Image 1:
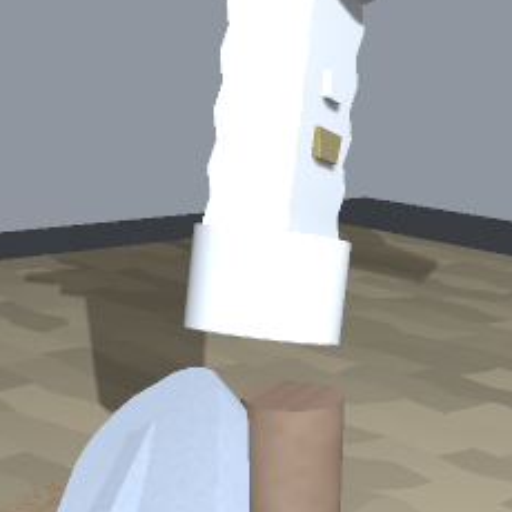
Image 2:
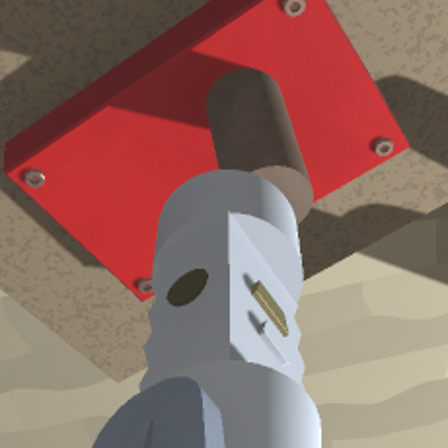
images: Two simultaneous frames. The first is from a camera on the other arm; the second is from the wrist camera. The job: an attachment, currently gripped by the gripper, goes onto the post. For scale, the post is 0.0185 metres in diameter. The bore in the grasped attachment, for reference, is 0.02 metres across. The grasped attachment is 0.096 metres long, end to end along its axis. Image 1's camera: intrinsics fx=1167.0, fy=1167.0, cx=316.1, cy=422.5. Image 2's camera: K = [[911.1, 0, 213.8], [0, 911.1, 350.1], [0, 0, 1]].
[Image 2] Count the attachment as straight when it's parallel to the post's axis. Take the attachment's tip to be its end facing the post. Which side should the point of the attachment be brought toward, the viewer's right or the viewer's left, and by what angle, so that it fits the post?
The viewer's left, 4.9°

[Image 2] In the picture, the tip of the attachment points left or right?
right

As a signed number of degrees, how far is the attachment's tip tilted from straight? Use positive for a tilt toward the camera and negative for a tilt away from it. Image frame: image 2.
-12.7°

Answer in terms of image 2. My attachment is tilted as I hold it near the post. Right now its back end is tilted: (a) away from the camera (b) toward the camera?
b

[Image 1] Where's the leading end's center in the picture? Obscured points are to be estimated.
(261, 336)

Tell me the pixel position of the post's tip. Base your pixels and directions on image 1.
(292, 395)

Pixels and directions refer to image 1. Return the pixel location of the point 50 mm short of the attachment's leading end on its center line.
(292, 59)

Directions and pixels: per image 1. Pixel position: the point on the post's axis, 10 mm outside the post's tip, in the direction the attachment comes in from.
(293, 341)

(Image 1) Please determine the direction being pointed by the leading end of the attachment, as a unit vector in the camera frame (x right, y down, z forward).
[-0.12, 0.99, 0.10]

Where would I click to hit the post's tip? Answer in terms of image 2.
(270, 202)

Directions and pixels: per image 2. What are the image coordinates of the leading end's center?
(227, 233)

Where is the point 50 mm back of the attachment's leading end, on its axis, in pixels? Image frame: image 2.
(228, 381)

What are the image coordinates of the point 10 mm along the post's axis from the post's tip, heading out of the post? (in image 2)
(278, 232)

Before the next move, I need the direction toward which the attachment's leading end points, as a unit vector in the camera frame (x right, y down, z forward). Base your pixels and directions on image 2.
[0.01, -0.58, 0.81]

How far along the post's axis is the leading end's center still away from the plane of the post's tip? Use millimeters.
8.6 mm

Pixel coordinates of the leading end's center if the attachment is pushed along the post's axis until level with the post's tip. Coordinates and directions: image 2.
(221, 207)

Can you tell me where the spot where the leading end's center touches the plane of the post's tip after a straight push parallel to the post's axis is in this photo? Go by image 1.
(260, 381)

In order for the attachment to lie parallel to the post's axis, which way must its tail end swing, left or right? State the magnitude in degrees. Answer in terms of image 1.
left, 5.6 deg

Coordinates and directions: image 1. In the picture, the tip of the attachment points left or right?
left
